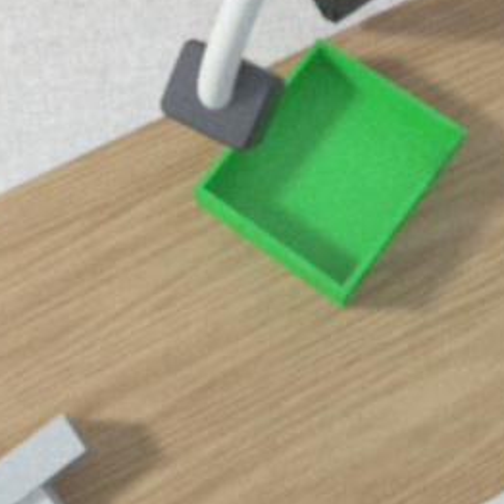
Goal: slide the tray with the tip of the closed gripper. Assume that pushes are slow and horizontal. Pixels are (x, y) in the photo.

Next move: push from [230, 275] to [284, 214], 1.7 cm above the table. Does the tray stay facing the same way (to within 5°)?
Yes.
